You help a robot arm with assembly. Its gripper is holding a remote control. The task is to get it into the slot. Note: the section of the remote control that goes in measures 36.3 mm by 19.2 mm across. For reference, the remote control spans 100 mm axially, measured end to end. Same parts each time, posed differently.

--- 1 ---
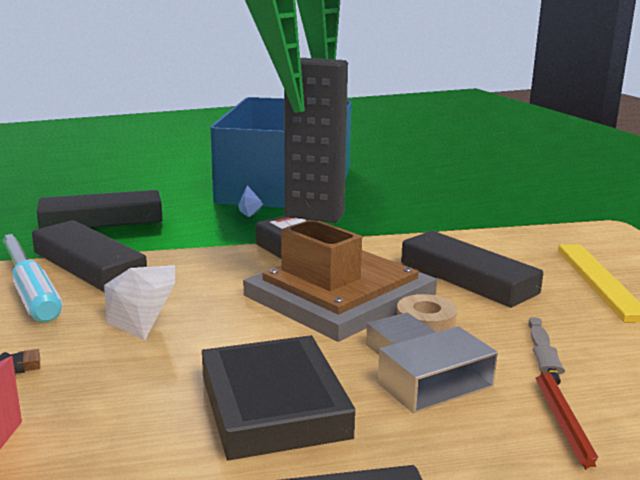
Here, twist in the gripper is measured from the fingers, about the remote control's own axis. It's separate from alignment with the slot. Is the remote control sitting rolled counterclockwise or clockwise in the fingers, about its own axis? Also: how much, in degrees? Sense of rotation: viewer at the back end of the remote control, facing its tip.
Counterclockwise, 20.2 degrees
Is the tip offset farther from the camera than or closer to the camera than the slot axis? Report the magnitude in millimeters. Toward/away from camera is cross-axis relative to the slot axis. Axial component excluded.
0 mm
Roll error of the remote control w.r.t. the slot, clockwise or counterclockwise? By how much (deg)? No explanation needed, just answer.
Counterclockwise, 28.8 degrees
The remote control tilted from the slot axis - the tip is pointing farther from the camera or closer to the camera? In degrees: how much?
0.0 degrees
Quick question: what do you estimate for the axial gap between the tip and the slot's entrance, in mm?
11 mm

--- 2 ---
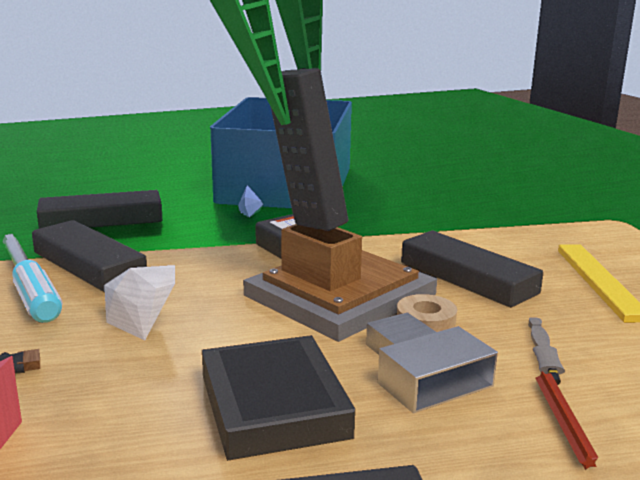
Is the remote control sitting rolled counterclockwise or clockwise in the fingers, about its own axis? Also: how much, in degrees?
Clockwise, 3.0 degrees
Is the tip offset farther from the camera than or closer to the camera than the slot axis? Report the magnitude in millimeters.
Farther, 3 mm
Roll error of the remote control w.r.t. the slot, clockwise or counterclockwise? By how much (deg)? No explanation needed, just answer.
Clockwise, 4.0 degrees
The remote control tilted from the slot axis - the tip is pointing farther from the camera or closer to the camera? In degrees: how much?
Closer, 2.0 degrees
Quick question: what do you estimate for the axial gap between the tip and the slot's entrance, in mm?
5 mm
